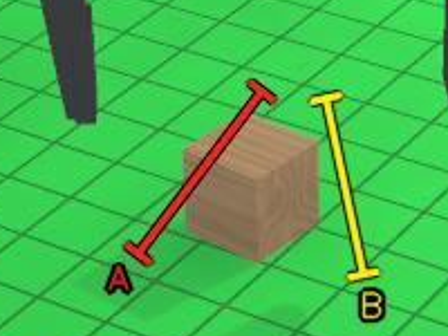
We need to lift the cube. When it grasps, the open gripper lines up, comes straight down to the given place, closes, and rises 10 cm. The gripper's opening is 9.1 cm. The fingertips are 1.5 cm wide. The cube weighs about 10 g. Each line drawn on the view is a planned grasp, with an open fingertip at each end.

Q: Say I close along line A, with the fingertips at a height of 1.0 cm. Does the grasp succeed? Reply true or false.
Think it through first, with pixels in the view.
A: Open fingertips: (138, 253) and (261, 91)
Way in: clear.
The fingers overlap it by 1.5 cm from their tips.
They meet a corner or a slope.
That's too steep for friction to hold.
Answer: false
